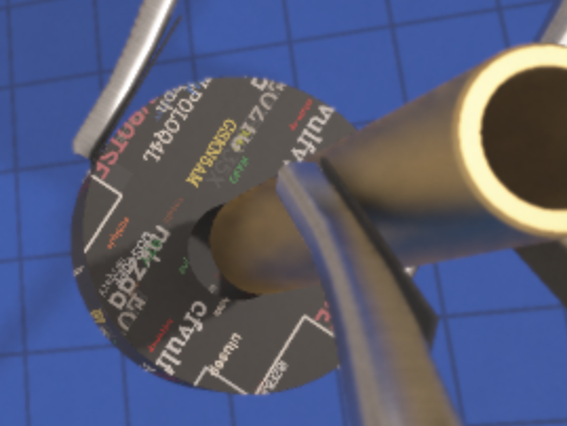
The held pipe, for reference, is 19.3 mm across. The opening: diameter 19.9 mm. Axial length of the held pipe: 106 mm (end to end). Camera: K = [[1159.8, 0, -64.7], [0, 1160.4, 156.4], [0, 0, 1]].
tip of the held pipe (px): [261, 242]
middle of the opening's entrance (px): [237, 251]
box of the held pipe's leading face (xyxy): [210, 191, 313, 294]
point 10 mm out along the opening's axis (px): [250, 246]
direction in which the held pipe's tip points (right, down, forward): [0.01, 0.17, 0.99]
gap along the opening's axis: 18 mm
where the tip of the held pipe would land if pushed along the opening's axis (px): [237, 251]
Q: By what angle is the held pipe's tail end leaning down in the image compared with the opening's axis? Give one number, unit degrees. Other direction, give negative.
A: 0
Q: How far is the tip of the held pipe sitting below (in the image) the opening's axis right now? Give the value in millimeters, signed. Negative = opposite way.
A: 0
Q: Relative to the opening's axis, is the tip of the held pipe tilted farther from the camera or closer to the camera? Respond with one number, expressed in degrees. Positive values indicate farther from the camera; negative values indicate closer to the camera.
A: 0
